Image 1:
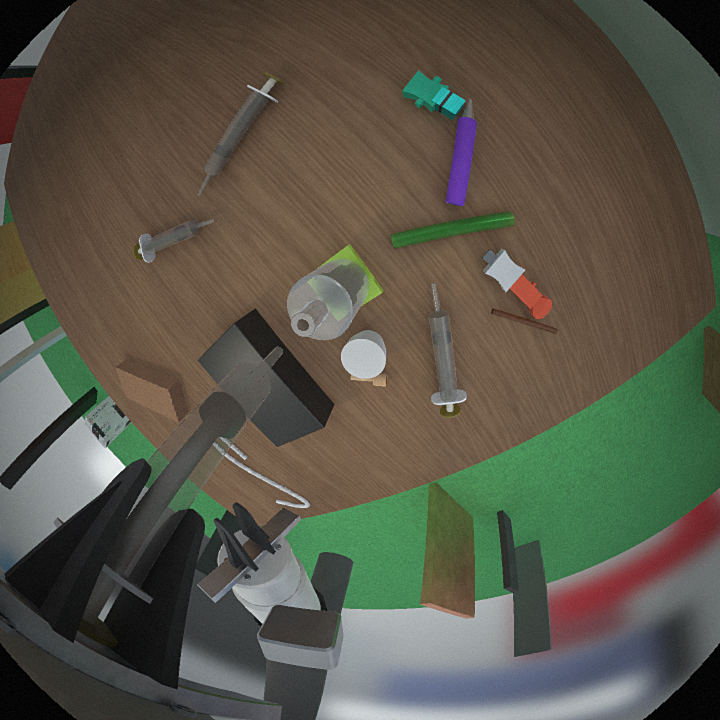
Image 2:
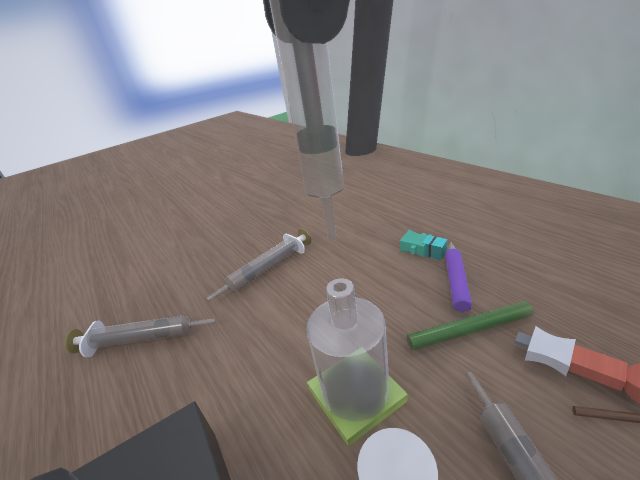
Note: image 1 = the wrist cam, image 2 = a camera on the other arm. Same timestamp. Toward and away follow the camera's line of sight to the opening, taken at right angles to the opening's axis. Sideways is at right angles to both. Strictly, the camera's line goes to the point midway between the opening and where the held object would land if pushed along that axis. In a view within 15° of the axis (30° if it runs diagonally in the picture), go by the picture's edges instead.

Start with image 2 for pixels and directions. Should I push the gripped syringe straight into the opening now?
Yes. It's lined up and straight, so slide it straight in.
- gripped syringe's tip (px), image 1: [279, 350]
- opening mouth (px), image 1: [302, 325]
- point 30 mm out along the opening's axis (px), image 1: [276, 353]
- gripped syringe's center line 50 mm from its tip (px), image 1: [210, 429]
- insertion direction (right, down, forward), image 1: [0.19, -0.49, 0.85]
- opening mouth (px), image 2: [339, 287]
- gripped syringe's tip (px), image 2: [332, 238]
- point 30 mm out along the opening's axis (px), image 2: [331, 234]
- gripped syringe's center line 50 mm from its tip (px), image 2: [314, 120]
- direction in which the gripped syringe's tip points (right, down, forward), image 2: [0.15, 0.83, 0.54]
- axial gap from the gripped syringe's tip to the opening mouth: 27.7 mm
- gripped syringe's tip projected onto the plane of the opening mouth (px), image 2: [339, 287]
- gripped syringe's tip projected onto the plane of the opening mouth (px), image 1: [302, 325]
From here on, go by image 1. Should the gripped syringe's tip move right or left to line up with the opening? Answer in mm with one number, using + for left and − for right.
0.0
